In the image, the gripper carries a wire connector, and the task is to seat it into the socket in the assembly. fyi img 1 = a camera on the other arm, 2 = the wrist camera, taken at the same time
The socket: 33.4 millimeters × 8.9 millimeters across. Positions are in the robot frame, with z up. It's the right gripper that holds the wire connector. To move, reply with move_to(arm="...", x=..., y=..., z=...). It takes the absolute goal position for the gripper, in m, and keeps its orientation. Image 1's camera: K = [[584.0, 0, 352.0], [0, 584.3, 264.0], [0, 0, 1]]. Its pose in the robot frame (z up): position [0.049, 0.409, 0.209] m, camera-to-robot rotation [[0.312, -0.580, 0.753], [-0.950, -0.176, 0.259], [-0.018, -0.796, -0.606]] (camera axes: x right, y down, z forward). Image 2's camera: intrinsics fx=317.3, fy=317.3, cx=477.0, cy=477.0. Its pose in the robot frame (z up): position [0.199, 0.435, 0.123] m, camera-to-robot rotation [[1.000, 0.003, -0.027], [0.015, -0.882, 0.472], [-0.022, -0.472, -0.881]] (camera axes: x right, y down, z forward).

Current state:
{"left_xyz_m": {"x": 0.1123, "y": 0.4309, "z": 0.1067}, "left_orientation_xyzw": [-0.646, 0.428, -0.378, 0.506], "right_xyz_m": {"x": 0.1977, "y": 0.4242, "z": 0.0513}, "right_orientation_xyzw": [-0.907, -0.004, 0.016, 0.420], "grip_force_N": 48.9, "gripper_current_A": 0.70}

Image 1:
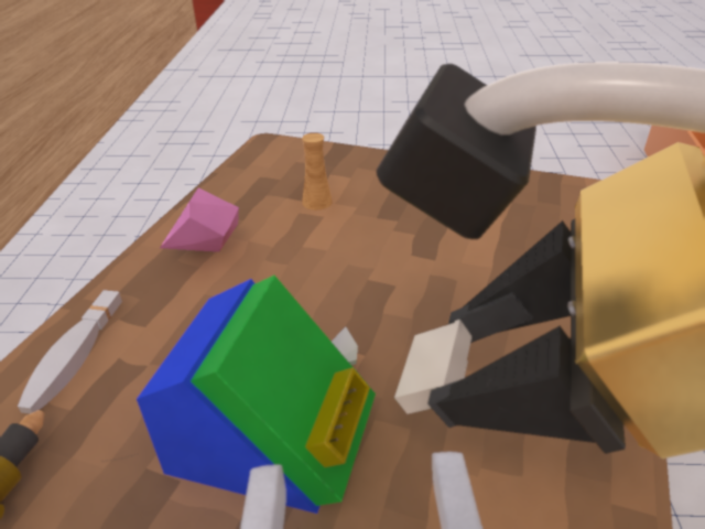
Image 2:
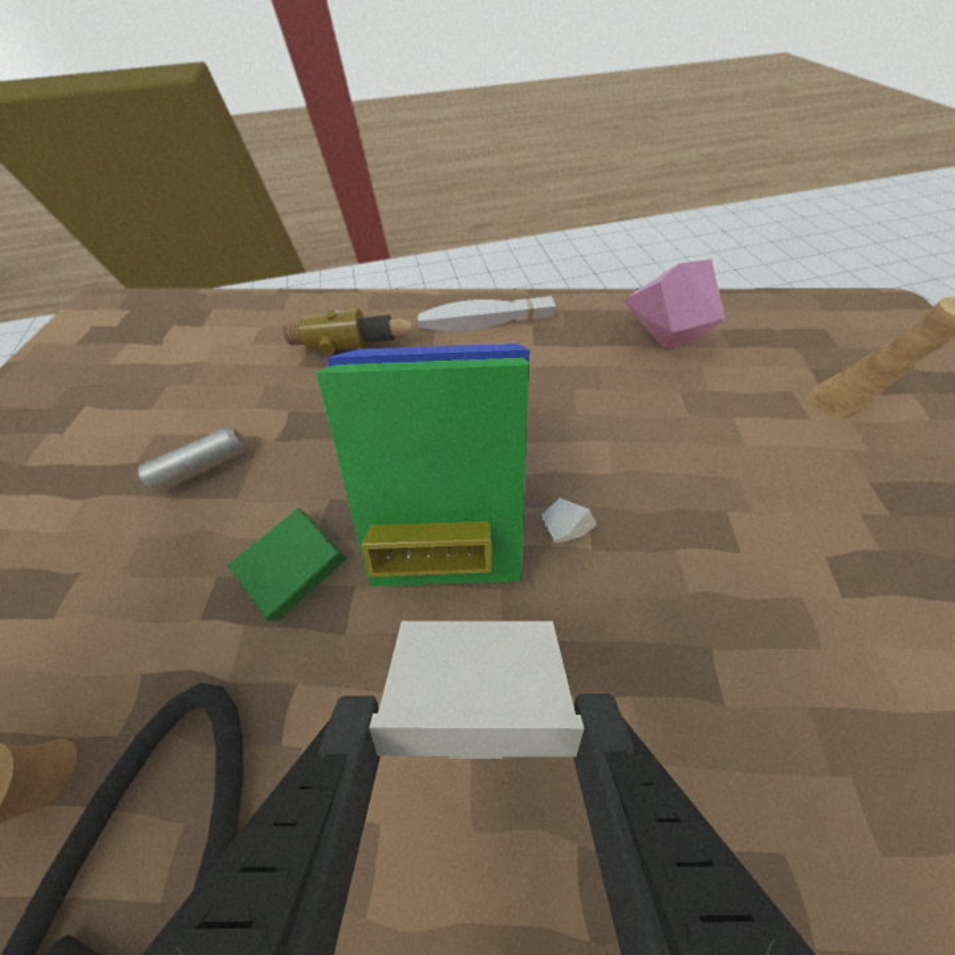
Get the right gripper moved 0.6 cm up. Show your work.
Now at {"x": 0.1977, "y": 0.4242, "z": 0.0513}
Move by {"x": 0.0000, "y": 0.0000, "z": 0.0060}
x: 0.1977 + 0.0000 = 0.1977
y: 0.4242 + 0.0000 = 0.4242
z: 0.0513 + 0.0060 = 0.0573
=> move_to(arm="right", x=0.1977, y=0.4242, z=0.0573)

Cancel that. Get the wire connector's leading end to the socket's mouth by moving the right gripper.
move_to(arm="right", x=0.1828, y=0.4438, z=0.0385)
